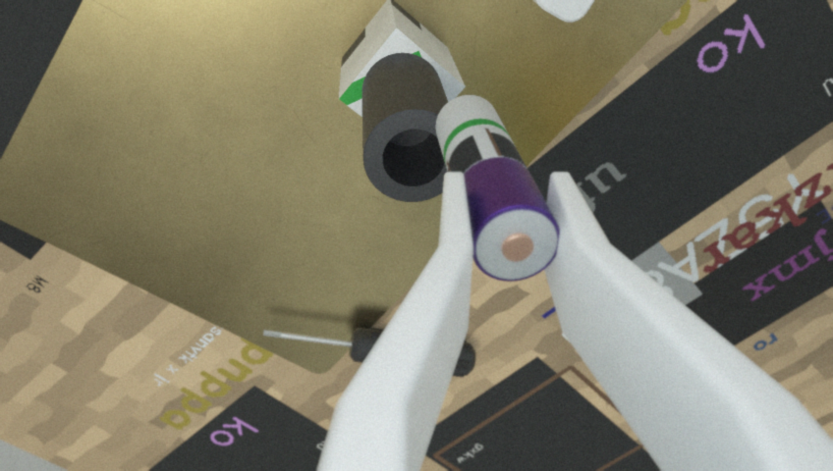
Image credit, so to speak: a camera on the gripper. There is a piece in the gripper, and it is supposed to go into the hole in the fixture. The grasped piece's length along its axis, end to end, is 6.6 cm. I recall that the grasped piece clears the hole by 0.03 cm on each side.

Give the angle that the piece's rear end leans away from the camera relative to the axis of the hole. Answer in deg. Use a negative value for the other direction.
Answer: 0
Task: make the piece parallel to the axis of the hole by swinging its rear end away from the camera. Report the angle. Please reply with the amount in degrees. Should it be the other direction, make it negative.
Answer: 0
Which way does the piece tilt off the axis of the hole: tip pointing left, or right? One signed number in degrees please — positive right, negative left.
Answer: 0
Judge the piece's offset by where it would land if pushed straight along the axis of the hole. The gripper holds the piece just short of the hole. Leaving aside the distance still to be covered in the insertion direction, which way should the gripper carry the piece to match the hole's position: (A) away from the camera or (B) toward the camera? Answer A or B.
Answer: A
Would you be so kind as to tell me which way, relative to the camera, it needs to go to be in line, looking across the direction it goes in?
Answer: Away from the camera
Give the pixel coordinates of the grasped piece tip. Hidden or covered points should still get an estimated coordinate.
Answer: (466, 125)
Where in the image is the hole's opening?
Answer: (414, 158)
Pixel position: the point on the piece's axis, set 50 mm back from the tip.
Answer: (501, 209)
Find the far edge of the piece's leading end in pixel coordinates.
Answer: (473, 152)
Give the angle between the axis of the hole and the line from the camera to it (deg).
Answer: 26°
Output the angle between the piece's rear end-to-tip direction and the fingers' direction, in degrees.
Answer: 5°
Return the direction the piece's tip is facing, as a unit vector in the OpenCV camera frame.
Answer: [-0.08, -0.53, 0.85]
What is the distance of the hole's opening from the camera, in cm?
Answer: 18.3 cm
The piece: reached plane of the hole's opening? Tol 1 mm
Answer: Yes
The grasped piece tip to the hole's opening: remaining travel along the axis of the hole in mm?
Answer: 0 mm
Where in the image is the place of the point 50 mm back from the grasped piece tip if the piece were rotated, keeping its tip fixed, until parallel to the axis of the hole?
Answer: (500, 211)
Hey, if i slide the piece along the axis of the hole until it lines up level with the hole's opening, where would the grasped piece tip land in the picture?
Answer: (466, 124)
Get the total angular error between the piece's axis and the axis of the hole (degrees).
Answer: 1°
